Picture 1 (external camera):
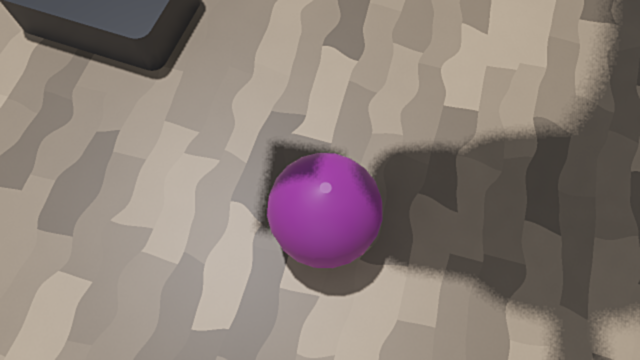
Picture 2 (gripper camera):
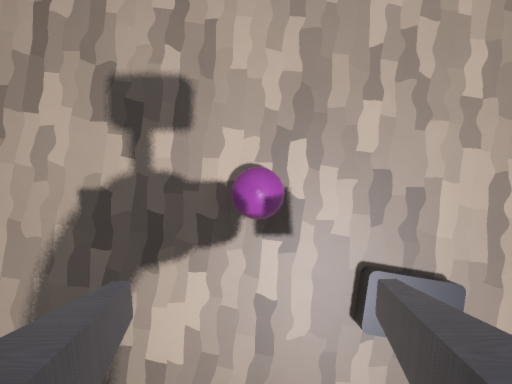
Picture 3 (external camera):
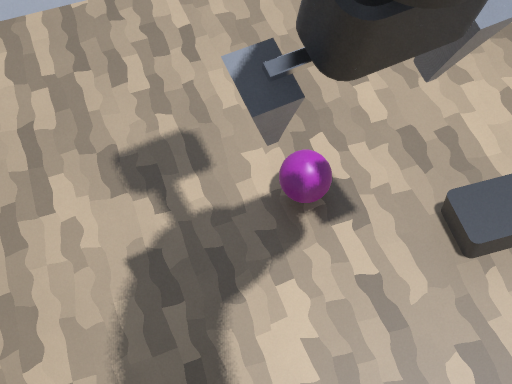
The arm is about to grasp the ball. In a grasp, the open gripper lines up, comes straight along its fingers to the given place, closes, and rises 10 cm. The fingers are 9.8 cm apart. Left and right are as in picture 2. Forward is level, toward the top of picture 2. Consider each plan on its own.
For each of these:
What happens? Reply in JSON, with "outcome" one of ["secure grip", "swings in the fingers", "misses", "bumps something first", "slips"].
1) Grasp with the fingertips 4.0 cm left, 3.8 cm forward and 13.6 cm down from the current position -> {"outcome": "bumps something first"}
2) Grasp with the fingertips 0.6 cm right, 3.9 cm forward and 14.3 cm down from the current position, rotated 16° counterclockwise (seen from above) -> {"outcome": "secure grip"}
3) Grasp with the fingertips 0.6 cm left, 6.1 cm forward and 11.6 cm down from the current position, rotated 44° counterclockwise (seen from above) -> {"outcome": "misses"}
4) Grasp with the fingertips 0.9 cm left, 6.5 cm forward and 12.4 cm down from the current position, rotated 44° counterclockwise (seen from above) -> {"outcome": "slips"}
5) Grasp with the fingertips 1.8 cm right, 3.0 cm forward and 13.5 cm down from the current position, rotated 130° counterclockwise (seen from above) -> {"outcome": "secure grip"}
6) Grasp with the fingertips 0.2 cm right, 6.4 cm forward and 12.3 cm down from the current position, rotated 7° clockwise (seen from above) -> {"outcome": "slips"}
